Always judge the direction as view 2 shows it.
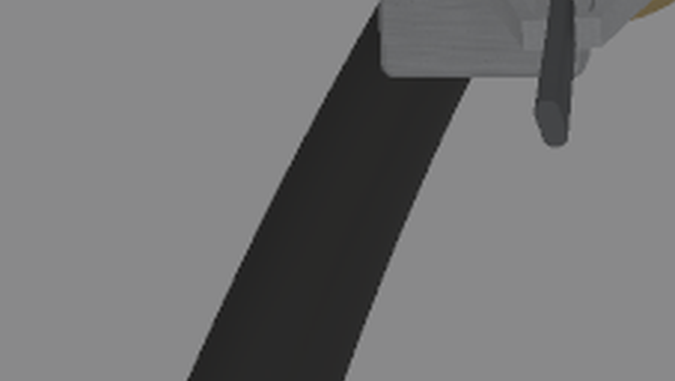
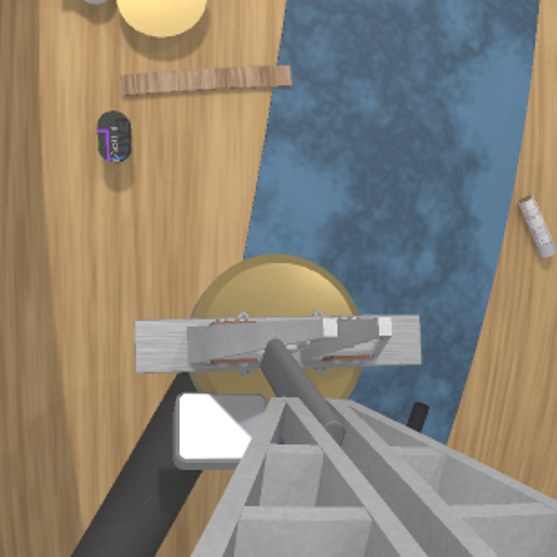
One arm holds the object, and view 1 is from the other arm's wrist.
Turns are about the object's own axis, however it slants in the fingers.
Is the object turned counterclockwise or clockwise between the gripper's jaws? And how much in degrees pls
Clockwise, 12.7°
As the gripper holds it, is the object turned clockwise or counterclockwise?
Clockwise
